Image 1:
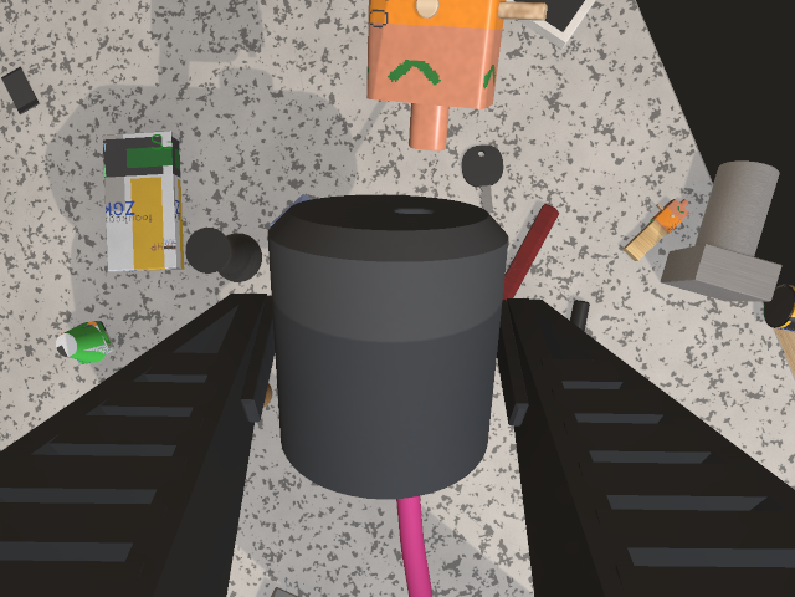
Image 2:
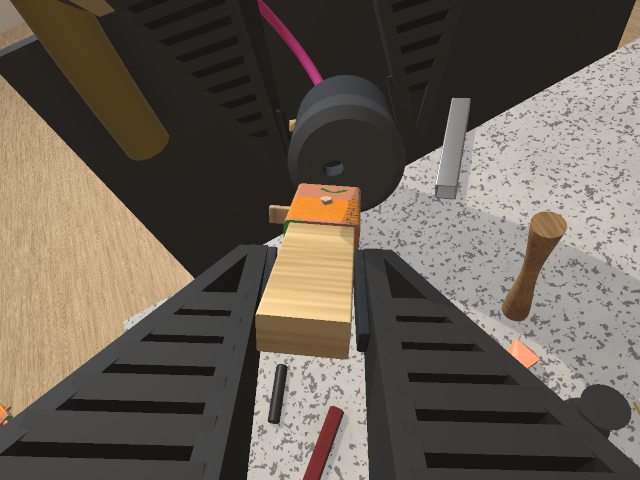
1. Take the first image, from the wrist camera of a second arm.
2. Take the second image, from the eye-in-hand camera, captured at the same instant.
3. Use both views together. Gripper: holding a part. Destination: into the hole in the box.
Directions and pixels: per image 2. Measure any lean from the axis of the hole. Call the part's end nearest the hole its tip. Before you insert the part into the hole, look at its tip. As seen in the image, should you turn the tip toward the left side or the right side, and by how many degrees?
The left side, 3 degrees
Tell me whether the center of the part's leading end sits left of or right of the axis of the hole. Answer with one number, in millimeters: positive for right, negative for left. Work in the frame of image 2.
-0.5
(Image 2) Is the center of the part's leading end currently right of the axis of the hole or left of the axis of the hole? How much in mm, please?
left, 0.5 mm
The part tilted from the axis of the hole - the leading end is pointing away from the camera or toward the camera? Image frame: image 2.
away
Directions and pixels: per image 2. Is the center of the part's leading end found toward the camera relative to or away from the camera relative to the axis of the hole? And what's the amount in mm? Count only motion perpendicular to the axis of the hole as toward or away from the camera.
away, 2.3 mm
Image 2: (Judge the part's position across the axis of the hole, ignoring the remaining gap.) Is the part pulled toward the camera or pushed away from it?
pushed
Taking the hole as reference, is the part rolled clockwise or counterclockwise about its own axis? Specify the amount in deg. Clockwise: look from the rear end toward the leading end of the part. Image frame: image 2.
clockwise, 19°
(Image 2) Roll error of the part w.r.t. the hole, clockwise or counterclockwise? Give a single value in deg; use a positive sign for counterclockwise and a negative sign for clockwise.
-19
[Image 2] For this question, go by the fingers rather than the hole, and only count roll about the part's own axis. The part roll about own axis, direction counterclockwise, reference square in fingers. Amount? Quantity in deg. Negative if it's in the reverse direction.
0
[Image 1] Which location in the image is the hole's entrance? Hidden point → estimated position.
[414, 211]
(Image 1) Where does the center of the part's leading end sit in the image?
[427, 148]
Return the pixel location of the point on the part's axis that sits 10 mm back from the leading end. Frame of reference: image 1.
[434, 46]
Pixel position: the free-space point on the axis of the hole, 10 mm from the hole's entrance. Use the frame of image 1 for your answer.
[418, 114]
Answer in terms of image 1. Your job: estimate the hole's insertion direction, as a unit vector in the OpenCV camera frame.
[-0.03, 0.94, 0.34]
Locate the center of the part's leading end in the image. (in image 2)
[330, 191]
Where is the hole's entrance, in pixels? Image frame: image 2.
[333, 168]
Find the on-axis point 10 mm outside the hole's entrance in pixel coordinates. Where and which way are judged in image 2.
[333, 189]
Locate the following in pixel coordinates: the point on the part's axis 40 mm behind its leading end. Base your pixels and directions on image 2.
[308, 306]
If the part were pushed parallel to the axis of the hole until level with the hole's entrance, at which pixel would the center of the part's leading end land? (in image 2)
[330, 178]
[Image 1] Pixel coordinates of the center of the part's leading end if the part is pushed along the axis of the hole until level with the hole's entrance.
[424, 208]
